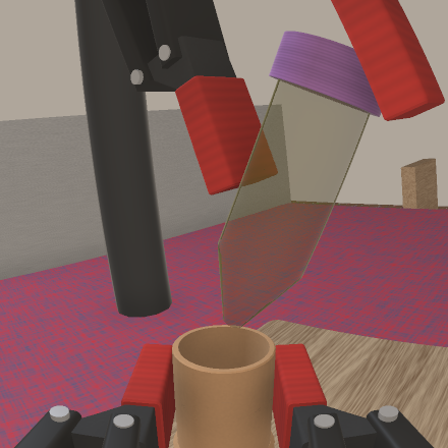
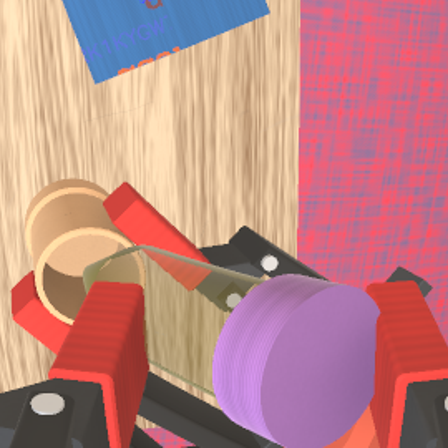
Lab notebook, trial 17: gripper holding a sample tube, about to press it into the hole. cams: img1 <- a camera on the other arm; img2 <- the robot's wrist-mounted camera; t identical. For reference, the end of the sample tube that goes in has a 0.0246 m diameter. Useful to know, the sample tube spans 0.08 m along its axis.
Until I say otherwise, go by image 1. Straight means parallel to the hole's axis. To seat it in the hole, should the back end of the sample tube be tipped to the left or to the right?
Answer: left
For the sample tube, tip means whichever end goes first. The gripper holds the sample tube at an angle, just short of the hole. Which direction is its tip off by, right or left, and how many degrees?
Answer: Left, 19 degrees
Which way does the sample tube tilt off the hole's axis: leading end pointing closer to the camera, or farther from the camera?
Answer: Farther
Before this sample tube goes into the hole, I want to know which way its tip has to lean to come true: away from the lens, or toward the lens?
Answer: Toward the lens
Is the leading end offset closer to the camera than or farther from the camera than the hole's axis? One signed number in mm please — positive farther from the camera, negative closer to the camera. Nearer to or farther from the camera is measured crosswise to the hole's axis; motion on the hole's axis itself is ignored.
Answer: +3.1
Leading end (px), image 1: (233, 321)
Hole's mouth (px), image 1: (223, 345)
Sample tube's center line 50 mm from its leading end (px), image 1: (299, 163)
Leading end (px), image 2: (93, 275)
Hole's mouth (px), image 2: (91, 279)
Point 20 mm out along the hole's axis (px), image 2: (102, 310)
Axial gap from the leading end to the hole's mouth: 6.6 mm
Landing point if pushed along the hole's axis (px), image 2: (90, 266)
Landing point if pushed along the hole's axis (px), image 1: (233, 341)
